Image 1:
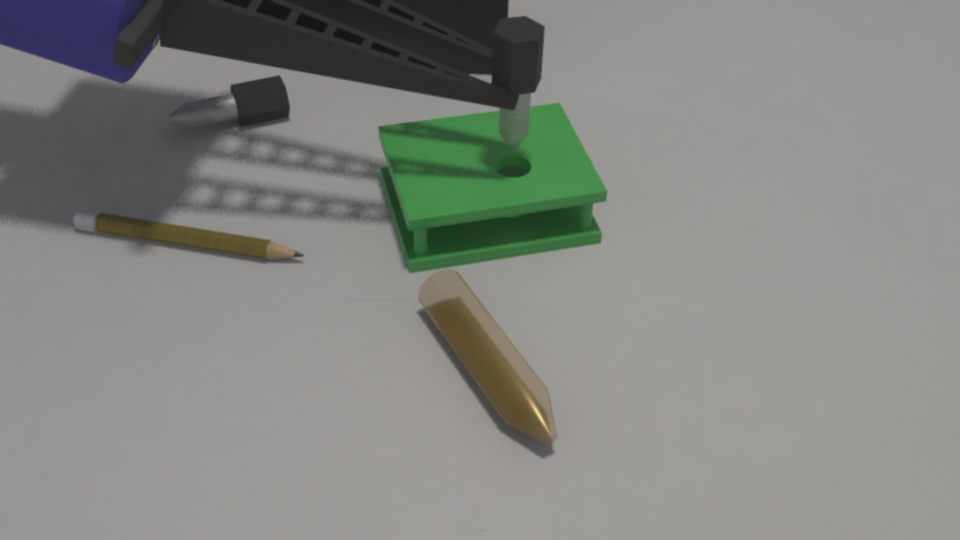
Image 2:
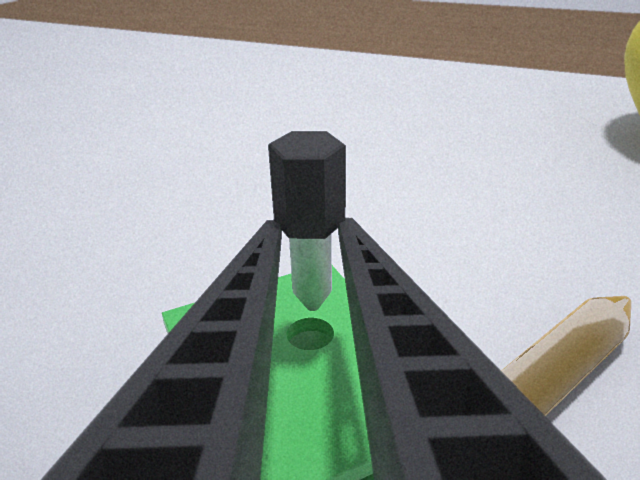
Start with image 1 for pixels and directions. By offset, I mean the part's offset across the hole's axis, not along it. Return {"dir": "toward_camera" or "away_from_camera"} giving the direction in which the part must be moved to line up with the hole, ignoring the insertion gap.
{"dir": "away_from_camera"}
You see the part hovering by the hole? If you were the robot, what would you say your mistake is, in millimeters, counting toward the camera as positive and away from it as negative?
+1 mm
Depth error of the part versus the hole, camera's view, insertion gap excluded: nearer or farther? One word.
nearer
